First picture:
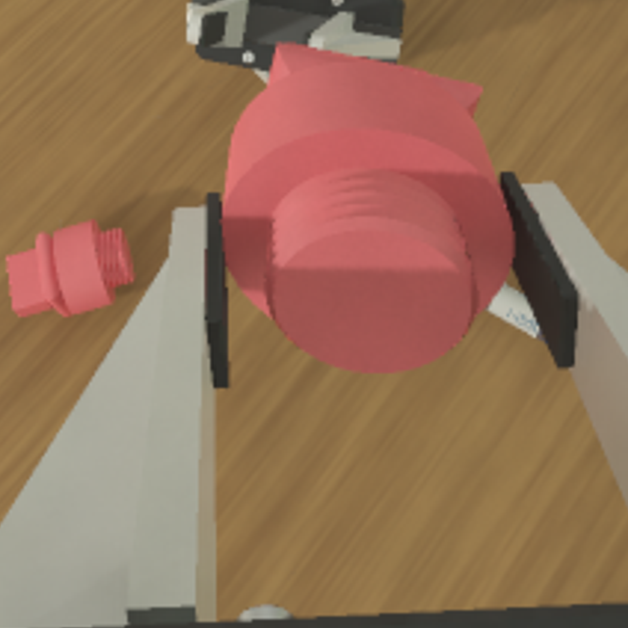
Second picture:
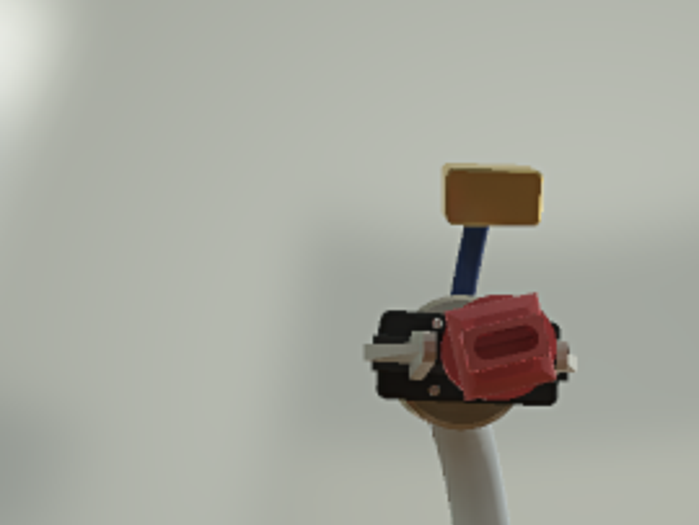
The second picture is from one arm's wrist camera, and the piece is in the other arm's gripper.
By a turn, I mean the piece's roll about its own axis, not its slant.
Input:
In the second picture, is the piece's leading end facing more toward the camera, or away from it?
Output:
toward
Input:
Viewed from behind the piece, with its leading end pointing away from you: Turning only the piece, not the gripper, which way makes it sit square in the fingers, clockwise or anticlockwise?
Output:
anticlockwise
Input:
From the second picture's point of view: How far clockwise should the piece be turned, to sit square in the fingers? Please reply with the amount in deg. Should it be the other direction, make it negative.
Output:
16
